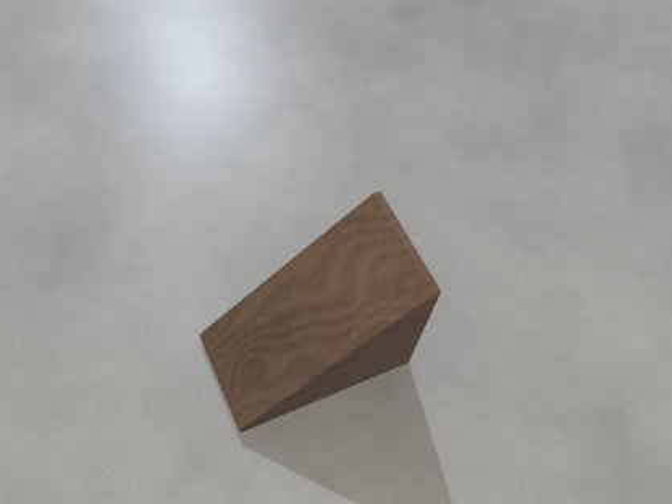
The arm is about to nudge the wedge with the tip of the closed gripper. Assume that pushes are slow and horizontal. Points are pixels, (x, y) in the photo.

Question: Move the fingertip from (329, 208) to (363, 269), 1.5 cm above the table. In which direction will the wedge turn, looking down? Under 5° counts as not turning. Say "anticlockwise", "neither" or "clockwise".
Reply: clockwise
